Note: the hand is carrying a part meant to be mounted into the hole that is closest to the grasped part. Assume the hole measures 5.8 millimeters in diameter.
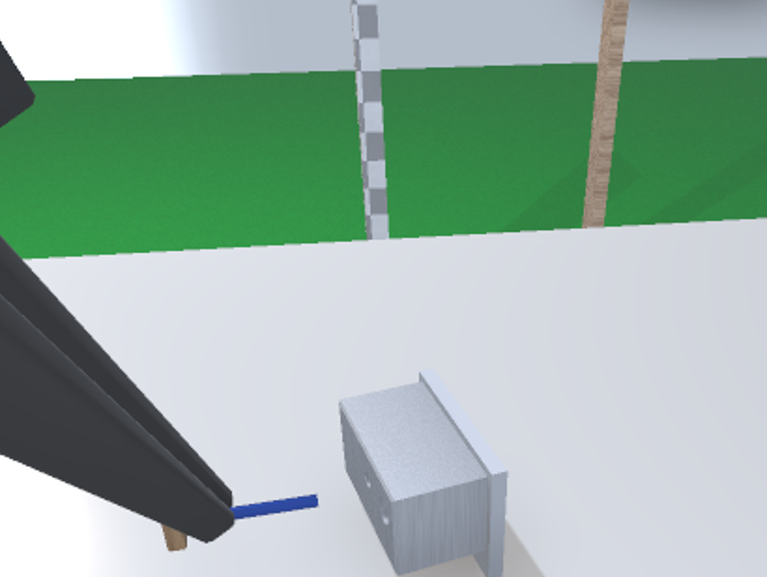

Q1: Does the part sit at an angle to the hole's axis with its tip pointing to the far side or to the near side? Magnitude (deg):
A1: Hard to tell from this view: probably between 21° to the near side and 8° to the far side. A closer look or another angle would help.
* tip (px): (317, 500)
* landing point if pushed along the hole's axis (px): (367, 487)
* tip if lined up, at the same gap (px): (316, 491)
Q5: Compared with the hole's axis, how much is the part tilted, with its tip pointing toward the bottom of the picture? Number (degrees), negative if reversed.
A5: 6
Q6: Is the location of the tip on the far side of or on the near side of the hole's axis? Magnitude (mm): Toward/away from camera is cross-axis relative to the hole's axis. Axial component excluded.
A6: Hard to tell from this view: somewhere between 1 mm to the near side and 14 mm to the far side. A closer look or another angle would help.
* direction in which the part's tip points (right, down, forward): [0.96, -0.14, 0.22]
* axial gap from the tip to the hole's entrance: 18 mm
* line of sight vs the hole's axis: 79°
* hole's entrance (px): (367, 479)
